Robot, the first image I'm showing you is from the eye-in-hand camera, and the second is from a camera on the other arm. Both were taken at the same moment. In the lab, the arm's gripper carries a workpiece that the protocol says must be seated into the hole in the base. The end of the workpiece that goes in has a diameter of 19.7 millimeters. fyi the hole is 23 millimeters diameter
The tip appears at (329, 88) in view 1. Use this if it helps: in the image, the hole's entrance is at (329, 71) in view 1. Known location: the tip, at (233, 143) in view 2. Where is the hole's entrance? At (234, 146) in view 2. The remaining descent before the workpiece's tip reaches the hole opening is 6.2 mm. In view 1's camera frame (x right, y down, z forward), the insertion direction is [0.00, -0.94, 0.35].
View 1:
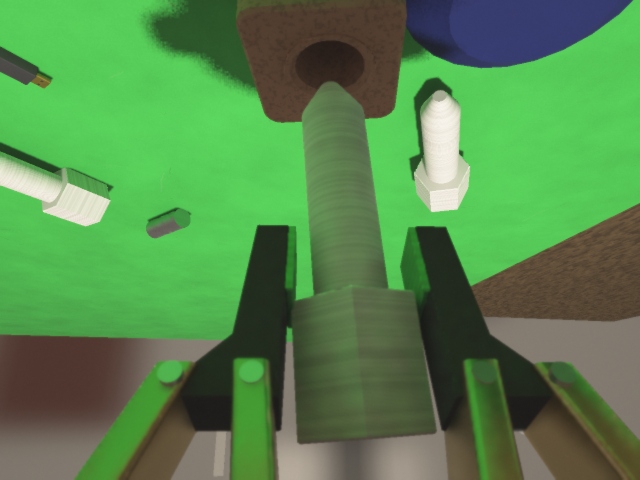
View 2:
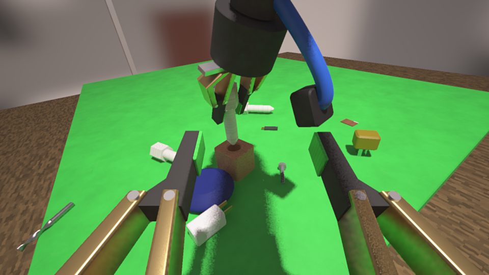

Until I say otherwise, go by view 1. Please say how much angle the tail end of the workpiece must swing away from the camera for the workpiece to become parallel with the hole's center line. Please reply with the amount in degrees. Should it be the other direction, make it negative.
4

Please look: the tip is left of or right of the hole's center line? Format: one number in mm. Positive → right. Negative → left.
0.0

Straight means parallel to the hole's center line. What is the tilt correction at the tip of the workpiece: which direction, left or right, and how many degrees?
Right, 4°

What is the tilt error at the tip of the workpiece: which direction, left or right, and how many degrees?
Left, 4°
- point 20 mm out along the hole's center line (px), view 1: (330, 122)
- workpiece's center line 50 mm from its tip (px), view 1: (344, 226)
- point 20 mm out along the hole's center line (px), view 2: (232, 136)
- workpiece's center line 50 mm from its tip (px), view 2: (229, 118)
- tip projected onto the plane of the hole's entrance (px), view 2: (233, 146)
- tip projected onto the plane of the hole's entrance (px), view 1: (329, 73)

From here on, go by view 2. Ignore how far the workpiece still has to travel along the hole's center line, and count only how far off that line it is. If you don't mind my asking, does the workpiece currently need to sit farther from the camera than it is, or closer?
closer

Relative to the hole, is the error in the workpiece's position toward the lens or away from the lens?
Away from the lens
